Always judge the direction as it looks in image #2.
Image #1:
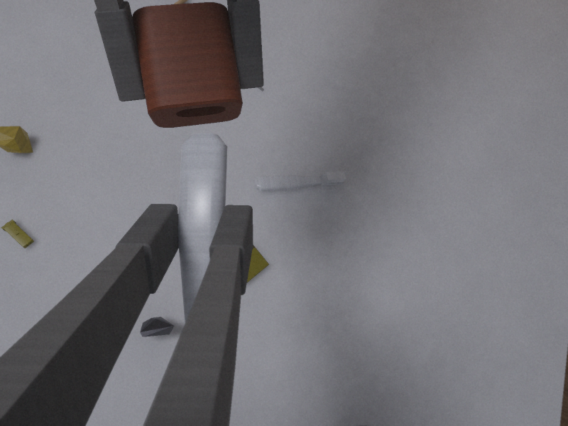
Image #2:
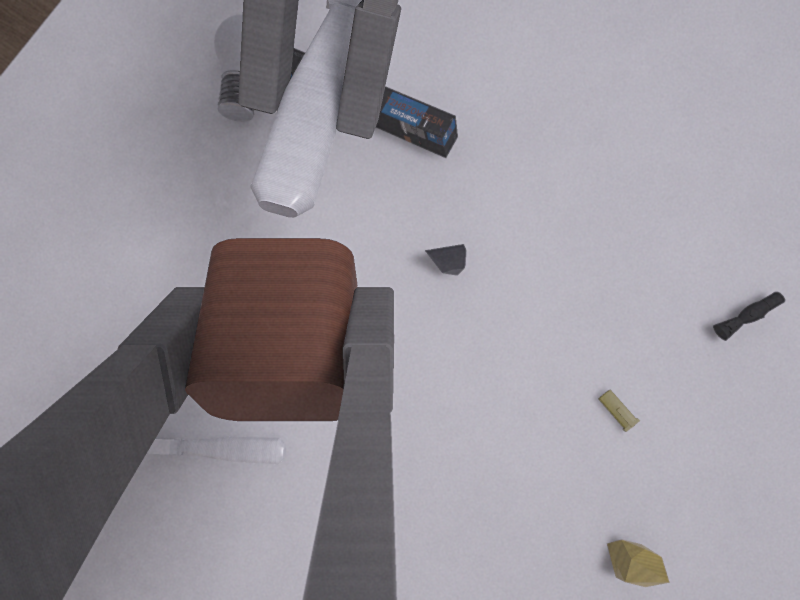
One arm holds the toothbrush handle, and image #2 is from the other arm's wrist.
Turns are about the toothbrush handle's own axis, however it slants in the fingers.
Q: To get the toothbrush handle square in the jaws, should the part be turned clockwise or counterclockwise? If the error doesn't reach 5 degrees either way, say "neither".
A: neither
